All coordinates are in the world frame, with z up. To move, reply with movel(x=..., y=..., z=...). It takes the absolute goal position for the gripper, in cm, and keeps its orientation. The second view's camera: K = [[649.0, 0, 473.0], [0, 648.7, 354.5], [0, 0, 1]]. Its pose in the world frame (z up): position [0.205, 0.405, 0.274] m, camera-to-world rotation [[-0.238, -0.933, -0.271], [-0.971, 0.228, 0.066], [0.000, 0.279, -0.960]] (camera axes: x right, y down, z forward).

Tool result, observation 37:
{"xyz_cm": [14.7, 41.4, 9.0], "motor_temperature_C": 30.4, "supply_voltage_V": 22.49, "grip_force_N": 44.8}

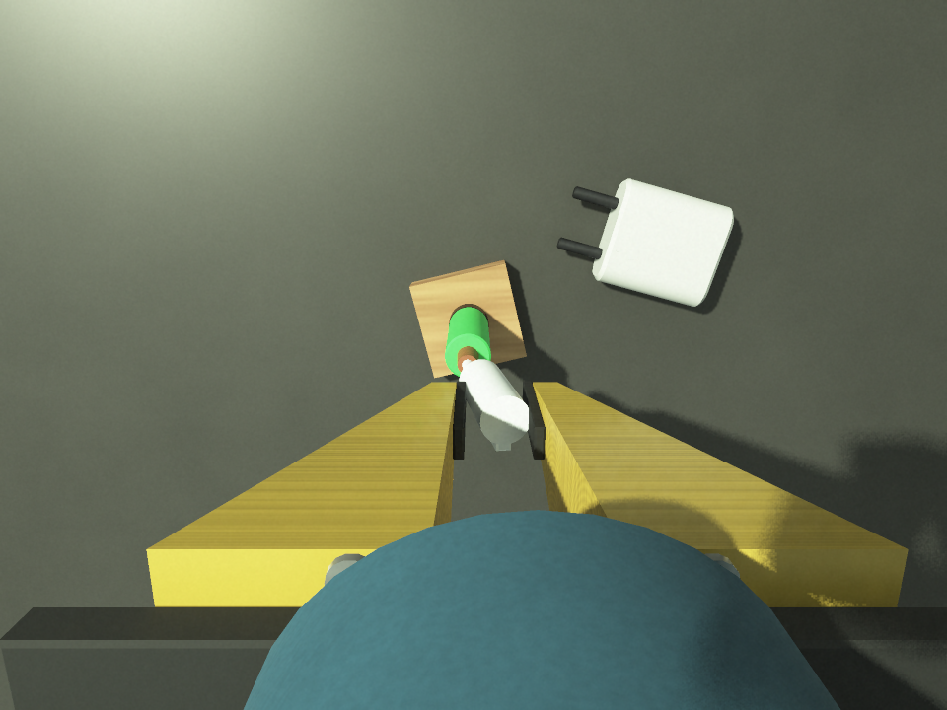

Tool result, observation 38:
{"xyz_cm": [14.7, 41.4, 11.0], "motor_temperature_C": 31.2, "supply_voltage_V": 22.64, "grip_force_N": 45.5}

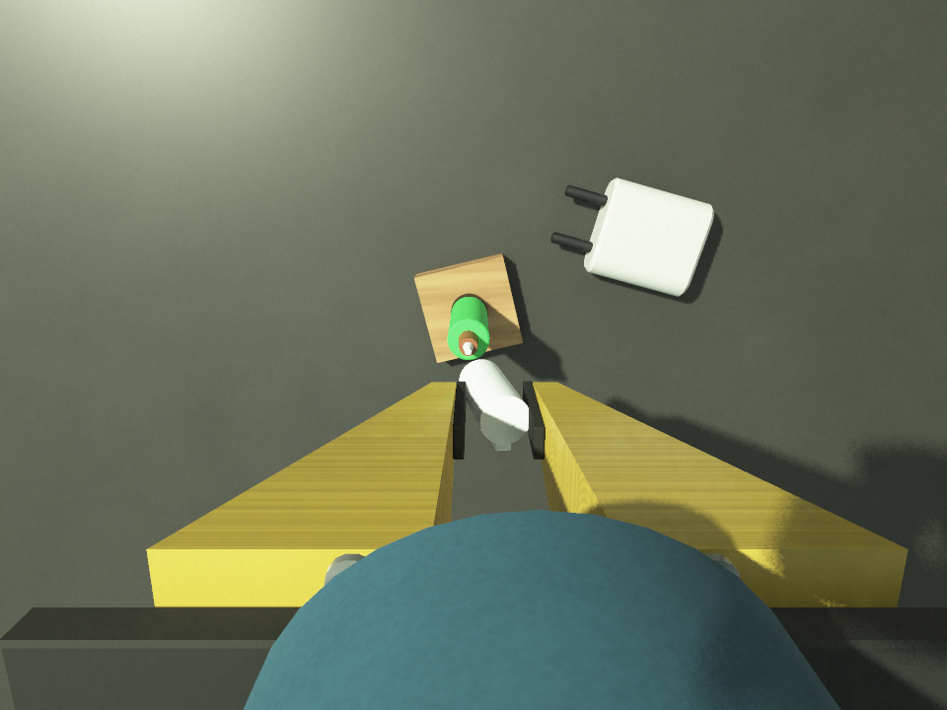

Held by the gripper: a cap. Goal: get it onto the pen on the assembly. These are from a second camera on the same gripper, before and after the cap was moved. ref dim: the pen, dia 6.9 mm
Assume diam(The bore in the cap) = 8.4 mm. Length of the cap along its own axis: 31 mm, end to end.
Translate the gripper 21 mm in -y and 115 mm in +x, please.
movel(x=26.2, y=39.3, z=11.0)
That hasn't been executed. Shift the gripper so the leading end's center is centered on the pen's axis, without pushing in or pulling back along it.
movel(x=14.8, y=41.8, z=11.0)
